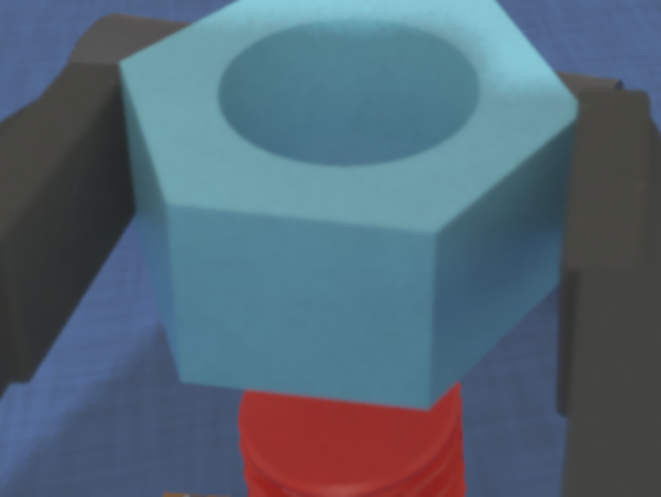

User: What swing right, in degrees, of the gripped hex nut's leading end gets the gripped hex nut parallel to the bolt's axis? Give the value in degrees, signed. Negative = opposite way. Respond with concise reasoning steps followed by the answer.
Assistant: Leading end at (350, 253)
10 mm back along its center line: (350, 157)
If it were straight, that would be at (343, 158)
The difference has a component of 7.7 px right
At about 12.52 px/mm, that's 7.7 / 12.52 = 0.6 mm
Its rear end leans asin(0.6 / 10) = 3° that way, so its leading end points left
So: 3
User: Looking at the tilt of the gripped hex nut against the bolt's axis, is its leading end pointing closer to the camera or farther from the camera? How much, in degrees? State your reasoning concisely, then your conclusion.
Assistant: If it were straight, the gripped hex nut would be seen about 48° from end-on
It's seen about 49° from end-on
Its rear end leans 49 - 48 = 1° farther from the camera, so its leading end points closer to the camera
So: Closer, 1 degree
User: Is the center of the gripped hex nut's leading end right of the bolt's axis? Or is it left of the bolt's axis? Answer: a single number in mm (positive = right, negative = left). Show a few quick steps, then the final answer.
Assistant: Leading end at (350, 253), bolt at (349, 398)
Gap along the axis ≈ 13.6 mm
Pushed straight on, it lands at (359, 369)
Its miss has a component of 11.9 px right
Scale that way ≈ 11.52 px/mm
Offset = 11.9 / 11.52 = 1.0 mm
So: 1.0
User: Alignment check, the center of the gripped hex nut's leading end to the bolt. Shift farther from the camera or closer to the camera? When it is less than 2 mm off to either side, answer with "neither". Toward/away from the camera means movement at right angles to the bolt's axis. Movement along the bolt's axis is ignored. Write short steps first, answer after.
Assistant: Leading end at (350, 253), bolt at (349, 398)
Gap along the axis ≈ 13.6 mm
Pushed straight on, it lands at (359, 369)
Its miss has a component of 27.3 px farther from the camera
Scale that way ≈ 8.66 px/mm
Offset = 27.3 / 8.66 = 3.2 mm
So: Closer
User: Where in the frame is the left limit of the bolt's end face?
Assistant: (244, 413)
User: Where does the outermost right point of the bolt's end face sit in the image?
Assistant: (452, 383)
